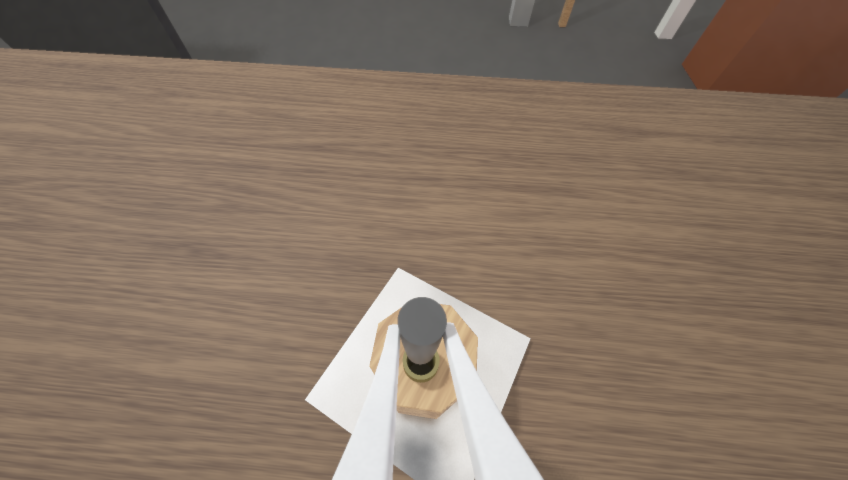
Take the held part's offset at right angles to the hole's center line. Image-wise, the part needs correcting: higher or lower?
Higher
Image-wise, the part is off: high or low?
Low
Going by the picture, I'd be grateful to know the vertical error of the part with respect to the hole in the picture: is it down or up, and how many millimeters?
Down, 3 mm
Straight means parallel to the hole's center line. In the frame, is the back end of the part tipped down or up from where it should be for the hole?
down
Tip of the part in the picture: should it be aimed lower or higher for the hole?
lower
